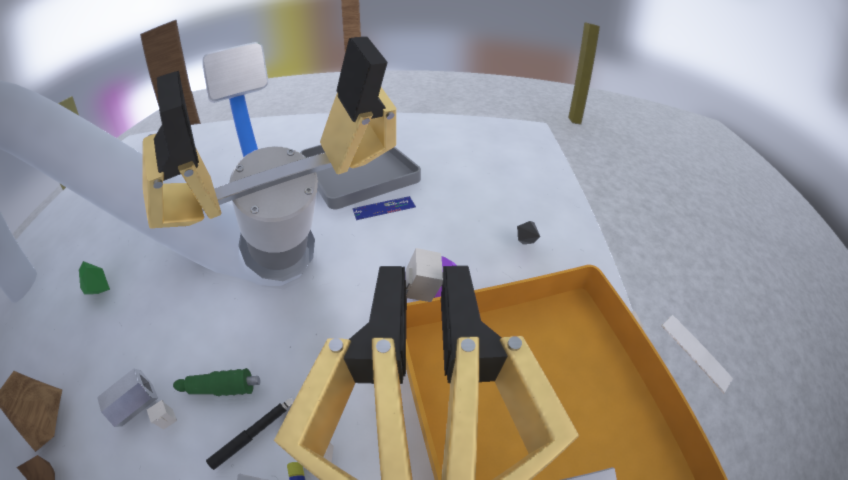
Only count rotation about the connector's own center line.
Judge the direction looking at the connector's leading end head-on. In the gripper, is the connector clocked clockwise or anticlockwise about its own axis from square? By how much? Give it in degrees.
Anticlockwise, 19 deg
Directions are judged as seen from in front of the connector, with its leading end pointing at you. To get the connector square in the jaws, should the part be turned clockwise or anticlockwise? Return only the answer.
Clockwise
